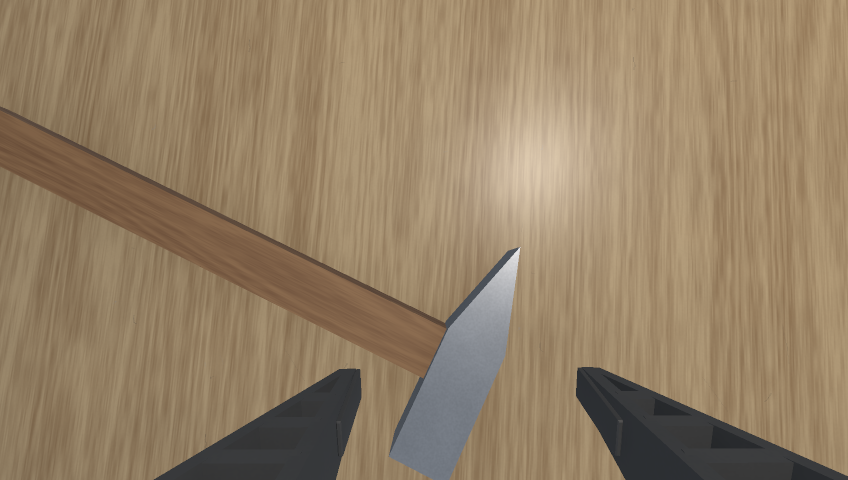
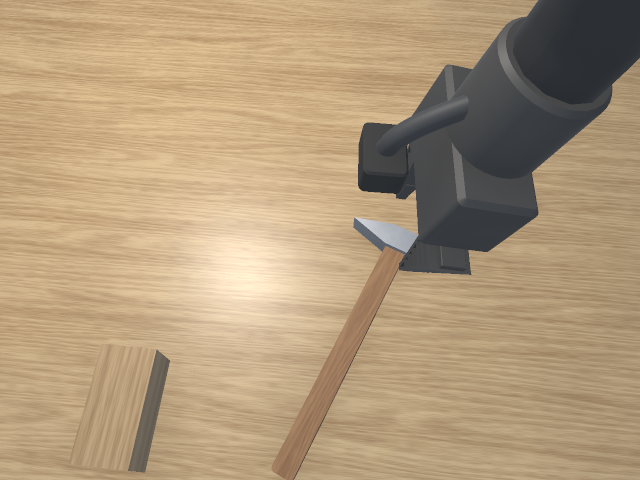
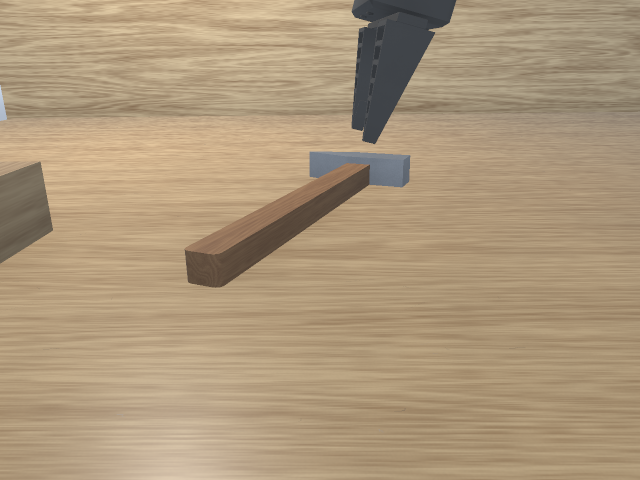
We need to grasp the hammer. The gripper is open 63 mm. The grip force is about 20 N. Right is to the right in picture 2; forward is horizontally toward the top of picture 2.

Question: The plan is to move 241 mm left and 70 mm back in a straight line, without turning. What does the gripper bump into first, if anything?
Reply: The block
